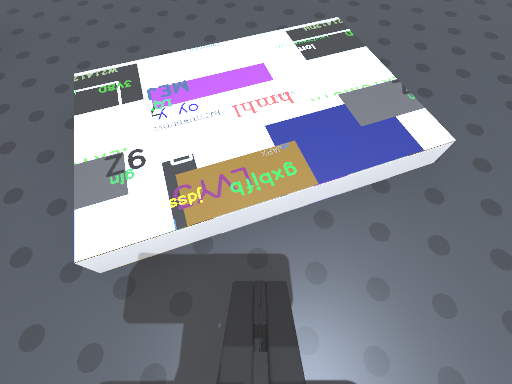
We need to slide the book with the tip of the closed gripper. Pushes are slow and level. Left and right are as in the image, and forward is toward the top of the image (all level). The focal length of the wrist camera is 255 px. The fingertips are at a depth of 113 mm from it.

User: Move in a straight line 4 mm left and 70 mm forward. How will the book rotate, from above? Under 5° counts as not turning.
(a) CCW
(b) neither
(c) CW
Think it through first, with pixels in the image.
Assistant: The push goes from [259, 292] to [251, 163].
In the image, it goes mostly up.
The center of mass is at [245, 116].
The push's line passes through the center of mass.
Pushing up, through the center of mass, slides it with almost no turn.
Answer: b
